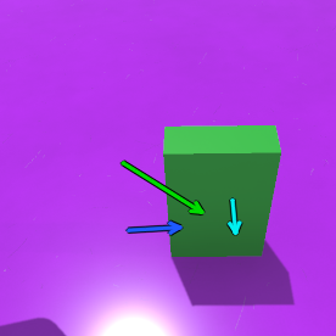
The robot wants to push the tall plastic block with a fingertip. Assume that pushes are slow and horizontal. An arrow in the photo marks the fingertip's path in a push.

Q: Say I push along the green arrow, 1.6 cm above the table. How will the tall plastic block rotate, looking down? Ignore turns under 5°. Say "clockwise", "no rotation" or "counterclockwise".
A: counterclockwise
